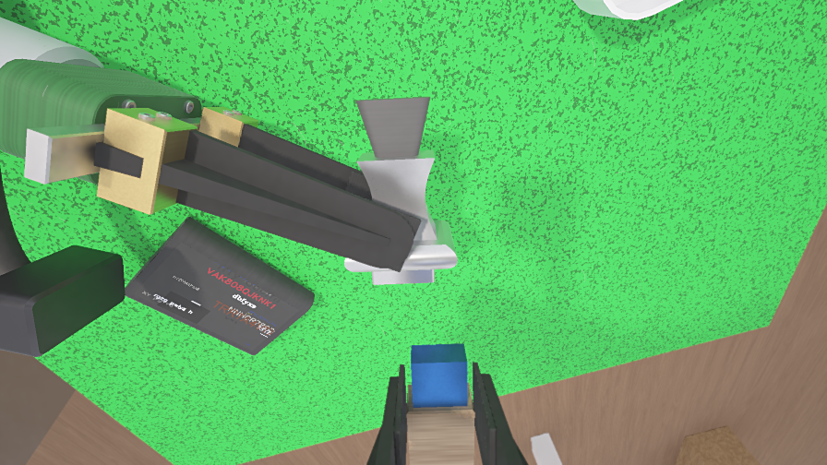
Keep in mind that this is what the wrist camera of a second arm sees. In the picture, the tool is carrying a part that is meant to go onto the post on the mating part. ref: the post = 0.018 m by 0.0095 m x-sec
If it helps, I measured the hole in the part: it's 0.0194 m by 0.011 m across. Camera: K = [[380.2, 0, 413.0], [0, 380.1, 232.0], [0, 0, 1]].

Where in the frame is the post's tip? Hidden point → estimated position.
[438, 353]

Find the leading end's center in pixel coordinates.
[404, 274]

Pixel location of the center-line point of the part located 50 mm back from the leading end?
[396, 156]

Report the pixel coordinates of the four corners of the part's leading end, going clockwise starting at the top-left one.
[376, 266], [433, 264], [435, 283], [372, 285]

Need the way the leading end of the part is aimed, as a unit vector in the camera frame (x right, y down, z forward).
[0.05, 0.93, 0.37]

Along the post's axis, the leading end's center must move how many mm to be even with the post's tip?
9 mm

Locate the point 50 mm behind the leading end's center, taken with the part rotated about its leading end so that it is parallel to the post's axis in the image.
[397, 155]

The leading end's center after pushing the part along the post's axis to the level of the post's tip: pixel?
[405, 293]

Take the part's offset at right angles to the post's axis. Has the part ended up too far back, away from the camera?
Yes

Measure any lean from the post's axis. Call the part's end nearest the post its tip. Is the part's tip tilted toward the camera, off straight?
No.

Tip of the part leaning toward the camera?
No
